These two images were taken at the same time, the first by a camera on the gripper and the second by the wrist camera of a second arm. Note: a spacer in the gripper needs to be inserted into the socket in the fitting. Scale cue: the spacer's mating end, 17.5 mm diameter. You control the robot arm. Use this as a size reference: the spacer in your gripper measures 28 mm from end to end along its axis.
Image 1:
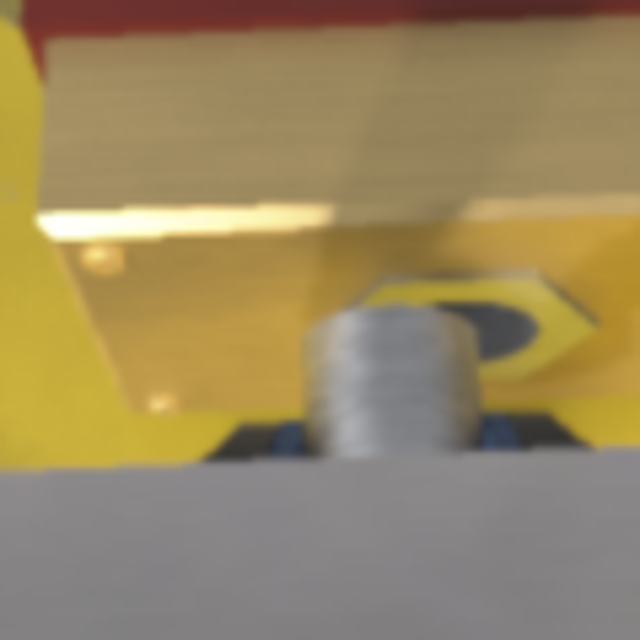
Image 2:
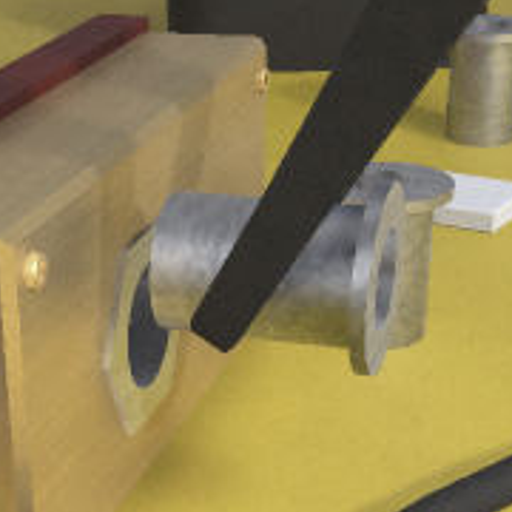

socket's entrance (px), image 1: [457, 334]
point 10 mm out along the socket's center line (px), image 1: [462, 420]

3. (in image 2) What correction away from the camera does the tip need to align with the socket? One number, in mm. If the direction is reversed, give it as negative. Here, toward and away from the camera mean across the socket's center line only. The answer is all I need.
11.7

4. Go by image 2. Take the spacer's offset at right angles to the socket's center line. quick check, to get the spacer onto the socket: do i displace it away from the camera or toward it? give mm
away from the camera, 11.7 mm
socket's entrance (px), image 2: [150, 324]
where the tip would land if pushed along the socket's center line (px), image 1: [387, 287]
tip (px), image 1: [389, 341]
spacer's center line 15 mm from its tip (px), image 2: [286, 270]
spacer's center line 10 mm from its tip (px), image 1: [394, 435]
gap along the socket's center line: 6.0 mm
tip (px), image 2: [171, 260]

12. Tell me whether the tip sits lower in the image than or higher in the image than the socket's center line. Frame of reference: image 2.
higher
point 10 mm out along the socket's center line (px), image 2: [219, 332]
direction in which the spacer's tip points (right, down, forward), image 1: [-0.05, -0.92, 0.38]
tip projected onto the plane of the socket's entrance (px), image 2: [128, 256]
